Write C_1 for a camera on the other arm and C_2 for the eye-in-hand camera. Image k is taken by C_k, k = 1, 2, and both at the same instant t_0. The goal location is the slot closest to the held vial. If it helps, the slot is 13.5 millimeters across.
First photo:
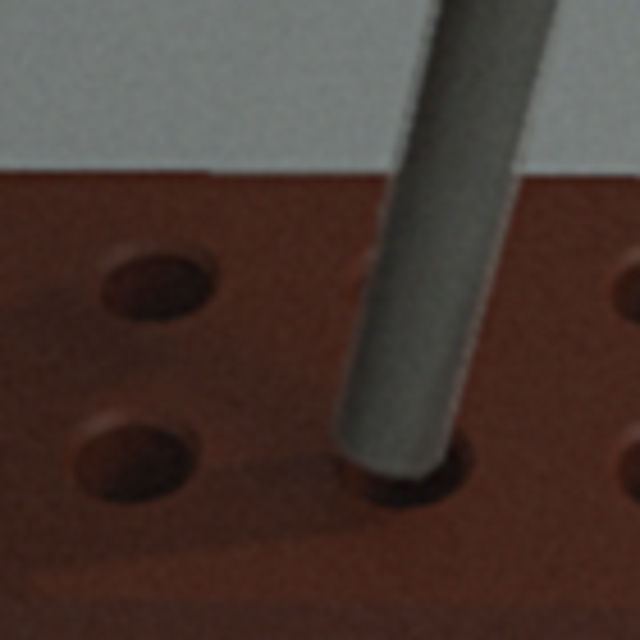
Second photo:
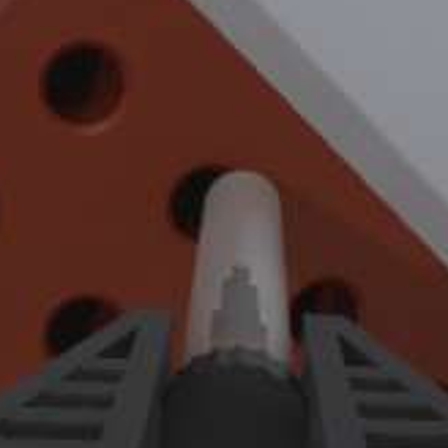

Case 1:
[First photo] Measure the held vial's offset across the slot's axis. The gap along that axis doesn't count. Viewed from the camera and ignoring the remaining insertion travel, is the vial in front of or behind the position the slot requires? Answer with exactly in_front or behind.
in_front
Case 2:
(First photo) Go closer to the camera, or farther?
Farther.
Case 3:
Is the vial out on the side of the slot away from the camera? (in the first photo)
No
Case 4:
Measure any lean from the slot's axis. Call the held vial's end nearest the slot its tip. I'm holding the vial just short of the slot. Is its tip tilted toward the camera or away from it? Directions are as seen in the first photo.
Toward the camera.
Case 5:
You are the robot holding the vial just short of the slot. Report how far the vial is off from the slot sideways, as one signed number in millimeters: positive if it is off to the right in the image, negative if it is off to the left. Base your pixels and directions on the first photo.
-2 mm
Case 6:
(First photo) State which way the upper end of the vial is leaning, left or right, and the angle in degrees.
Right, 13 degrees
